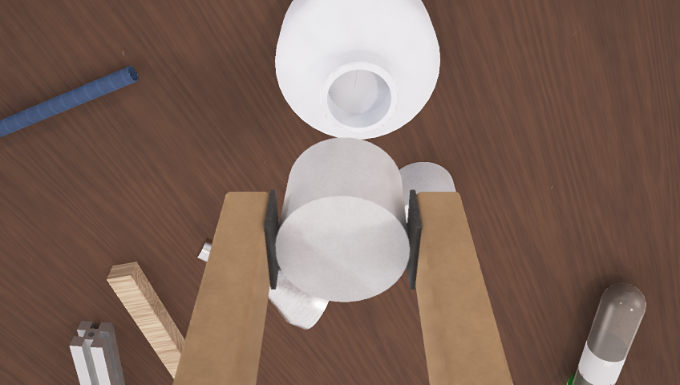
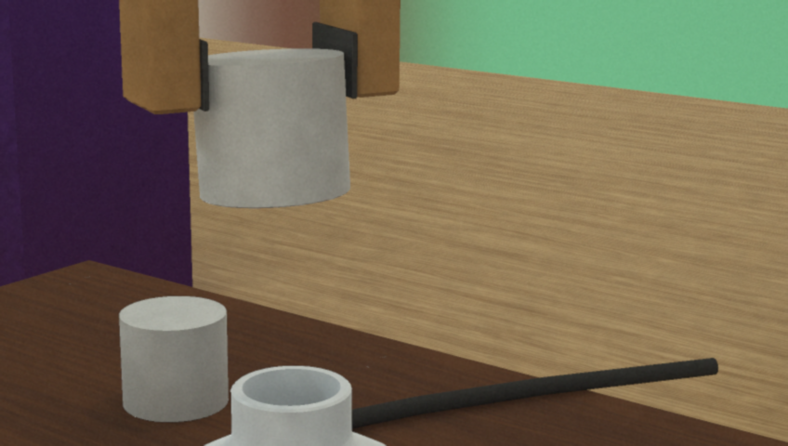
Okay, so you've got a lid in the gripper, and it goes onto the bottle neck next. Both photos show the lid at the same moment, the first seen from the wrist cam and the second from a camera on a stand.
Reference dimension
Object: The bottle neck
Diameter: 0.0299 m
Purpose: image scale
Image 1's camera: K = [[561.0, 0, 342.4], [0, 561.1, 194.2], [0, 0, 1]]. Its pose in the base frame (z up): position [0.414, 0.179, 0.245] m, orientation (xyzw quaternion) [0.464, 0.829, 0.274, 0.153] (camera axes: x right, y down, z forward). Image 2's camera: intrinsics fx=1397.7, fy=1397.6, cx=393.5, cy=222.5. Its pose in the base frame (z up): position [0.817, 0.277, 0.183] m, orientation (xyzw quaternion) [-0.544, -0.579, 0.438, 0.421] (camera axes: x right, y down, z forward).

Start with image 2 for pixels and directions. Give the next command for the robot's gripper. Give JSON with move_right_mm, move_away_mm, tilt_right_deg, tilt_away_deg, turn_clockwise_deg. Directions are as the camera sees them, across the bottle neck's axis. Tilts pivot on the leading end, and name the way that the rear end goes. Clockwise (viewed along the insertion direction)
{"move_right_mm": 3.4, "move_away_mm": 6.0, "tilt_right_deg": 3, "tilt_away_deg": -3, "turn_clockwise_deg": 0}
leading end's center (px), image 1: [345, 187]
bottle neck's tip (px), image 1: [359, 99]
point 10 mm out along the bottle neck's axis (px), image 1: [359, 112]
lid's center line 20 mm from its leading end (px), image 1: [343, 225]
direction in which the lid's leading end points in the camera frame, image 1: [0.03, -0.54, 0.84]
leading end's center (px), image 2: [275, 192]
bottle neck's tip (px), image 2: [291, 386]
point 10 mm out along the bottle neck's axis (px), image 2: [291, 348]
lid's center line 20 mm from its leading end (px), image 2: [270, 107]
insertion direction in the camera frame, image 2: [-0.01, 0.96, 0.26]
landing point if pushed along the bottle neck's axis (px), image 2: [277, 396]
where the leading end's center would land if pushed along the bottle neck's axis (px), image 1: [344, 109]
